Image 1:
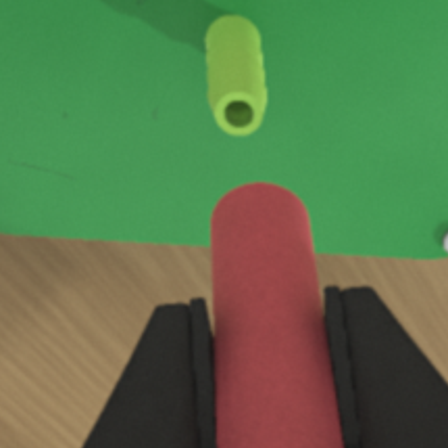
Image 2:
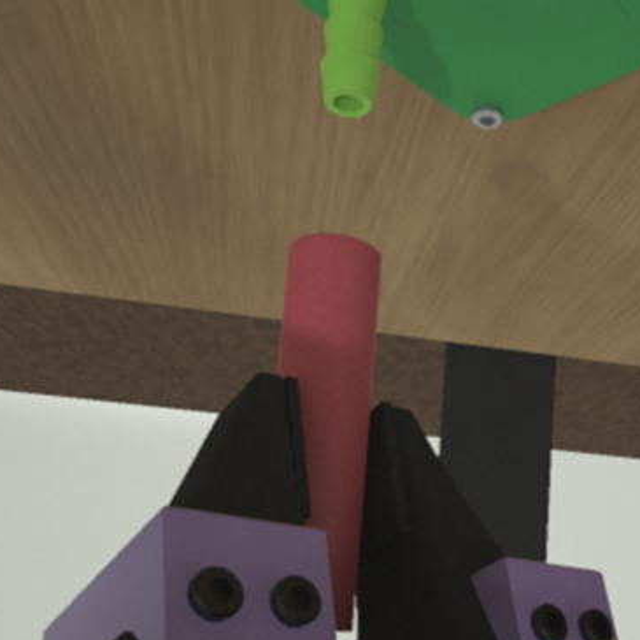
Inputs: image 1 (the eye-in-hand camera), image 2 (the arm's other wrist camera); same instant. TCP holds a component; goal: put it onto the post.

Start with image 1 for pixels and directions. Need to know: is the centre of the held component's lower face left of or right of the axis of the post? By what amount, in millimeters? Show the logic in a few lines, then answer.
Leading end at (260, 224), post at (238, 114)
Gap along the axis ≈ 24.0 mm
Pushed straight on, it lands at (251, 131)
Its miss has a component of 11.2 px right
Scale that way ≈ 6.99 px/mm
Offset = 11.2 / 6.99 = 1.6 mm
So: 1.6 mm right

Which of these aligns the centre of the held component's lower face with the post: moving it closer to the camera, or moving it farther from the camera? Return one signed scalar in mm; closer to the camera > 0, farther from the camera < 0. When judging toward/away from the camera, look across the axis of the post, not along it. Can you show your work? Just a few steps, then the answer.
Image 1: leading end at (260, 224), post at (238, 114)
Image 2: leading end at (335, 252), post at (347, 103)
Let g be the gap along the axis, d the offset away from image 1's camera, and s the offset to the right in image 1
s ≈ 1.6 mm
In image 1 it looks 13.7 mm out along the axis: 0.47 g + 0.88 d - 0.01 s = 13.7
In image 2 it looks 18.7 mm out along the axis: 0.85 g - 0.45 d - 0.27 s = 18.7
Solving: g = 24.0 mm, d = 2.8 mm
So: 2.8
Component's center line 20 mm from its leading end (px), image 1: (268, 321)
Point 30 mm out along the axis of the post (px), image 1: (248, 233)
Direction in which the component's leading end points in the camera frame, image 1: [-0.15, -0.69, 0.70]
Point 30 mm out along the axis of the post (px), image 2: (330, 303)
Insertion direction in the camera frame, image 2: [0.07, -0.99, 0.14]
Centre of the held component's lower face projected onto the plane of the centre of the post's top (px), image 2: (349, 90)

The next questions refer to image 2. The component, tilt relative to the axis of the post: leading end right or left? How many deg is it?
0°
